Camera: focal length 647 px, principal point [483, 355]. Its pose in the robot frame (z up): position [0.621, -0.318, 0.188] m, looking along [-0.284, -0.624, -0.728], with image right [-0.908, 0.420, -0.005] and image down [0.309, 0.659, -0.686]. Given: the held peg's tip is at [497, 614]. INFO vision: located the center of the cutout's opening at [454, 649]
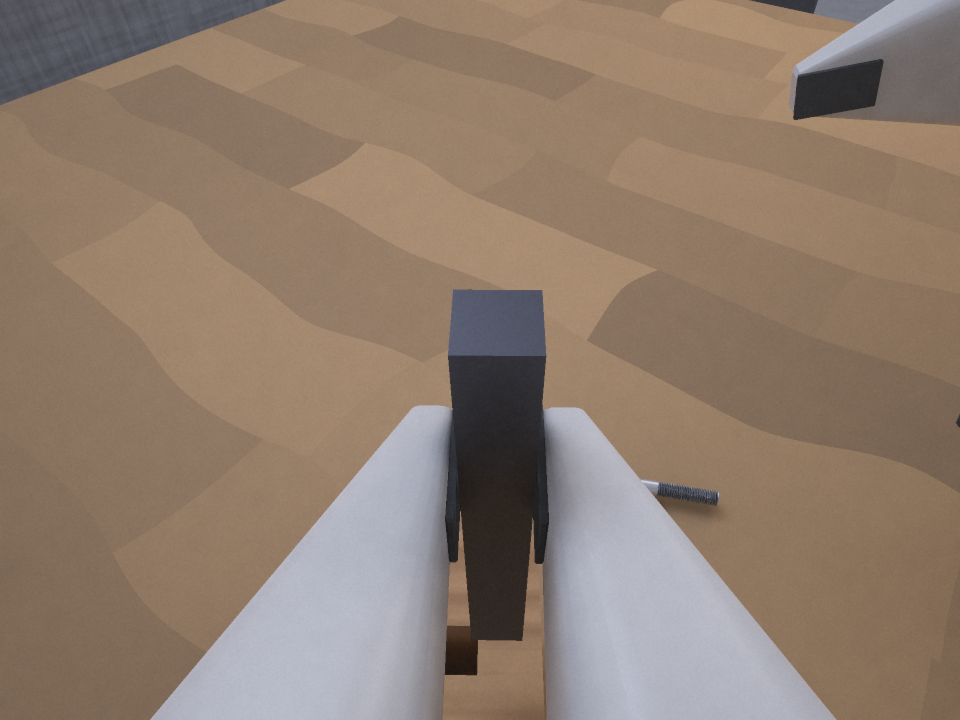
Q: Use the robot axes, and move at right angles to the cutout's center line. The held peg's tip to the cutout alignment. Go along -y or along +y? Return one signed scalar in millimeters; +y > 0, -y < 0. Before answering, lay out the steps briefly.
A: Move right ≈ -8.7 mm, along [-0.93, 0.37, 0.00]
Move to the far side ≈ 1.2 mm, along [-0.37, -0.93, 0.00]
y: -8.7 × 0.37 + 1.2 × -0.93 = -4.3 mm
So: -4.3
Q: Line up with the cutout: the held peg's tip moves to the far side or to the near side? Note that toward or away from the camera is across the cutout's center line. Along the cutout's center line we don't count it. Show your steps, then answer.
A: Tip at [497, 614], cutout at [454, 649]
Gap along the axis ≈ 20.3 mm
Pushed straight in, it lands at [496, 653]
Its miss has a component of 5.9 px to the near side
Scale that way ≈ 5.01 px/mm
Offset = 5.9 / 5.01 = 1.2 mm
So: Far side
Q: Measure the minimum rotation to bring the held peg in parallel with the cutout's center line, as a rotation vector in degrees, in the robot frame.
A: [1, -1, 0]
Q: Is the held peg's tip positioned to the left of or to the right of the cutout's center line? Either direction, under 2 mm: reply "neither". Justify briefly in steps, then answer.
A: Tip at [497, 614], cutout at [454, 649]
Gap along the axis ≈ 20.3 mm
Pushed straight in, it lands at [496, 653]
Its miss has a component of 41.7 px right
Scale that way ≈ 4.81 px/mm
Offset = 41.7 / 4.81 = 8.7 mm
So: Right
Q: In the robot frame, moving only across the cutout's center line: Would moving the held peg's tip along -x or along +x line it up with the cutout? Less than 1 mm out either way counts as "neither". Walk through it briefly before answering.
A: Move right ≈ -8.7 mm, along [-0.93, 0.37, 0.00]
Move to the far side ≈ 1.2 mm, along [-0.37, -0.93, 0.00]
x: -8.7 × -0.93 + 1.2 × -0.37 = 7.6 mm
So: +x
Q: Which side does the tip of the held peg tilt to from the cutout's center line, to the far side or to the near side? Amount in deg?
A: Far side, 1 deg
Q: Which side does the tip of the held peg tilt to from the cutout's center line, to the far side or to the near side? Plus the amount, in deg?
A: Far side, 1 deg
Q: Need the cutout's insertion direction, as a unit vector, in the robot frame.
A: [0.00, 0.00, -1.00]
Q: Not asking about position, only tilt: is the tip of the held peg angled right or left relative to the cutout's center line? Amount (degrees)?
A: Right, 1 deg
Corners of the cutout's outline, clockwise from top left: [432, 625], [478, 626], [477, 675], [428, 674]
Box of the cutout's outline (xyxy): [428, 625, 478, 675]
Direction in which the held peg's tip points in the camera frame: [0.02, 0.67, 0.74]
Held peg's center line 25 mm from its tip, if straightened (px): [498, 551]
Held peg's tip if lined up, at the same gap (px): [450, 610]
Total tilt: 1 deg
